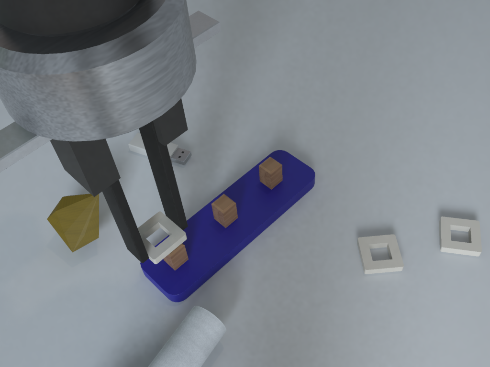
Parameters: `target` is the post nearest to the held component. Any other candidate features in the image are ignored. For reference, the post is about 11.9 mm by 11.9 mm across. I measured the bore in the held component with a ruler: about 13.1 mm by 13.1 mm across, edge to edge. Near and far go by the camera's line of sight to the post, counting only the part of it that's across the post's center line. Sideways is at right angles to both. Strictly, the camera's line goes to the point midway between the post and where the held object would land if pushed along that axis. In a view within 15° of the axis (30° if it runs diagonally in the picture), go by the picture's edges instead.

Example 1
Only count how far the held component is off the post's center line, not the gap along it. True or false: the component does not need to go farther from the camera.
False

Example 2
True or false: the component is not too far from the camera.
True

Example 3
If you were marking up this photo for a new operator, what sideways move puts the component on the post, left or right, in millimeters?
Right, 6.4 mm
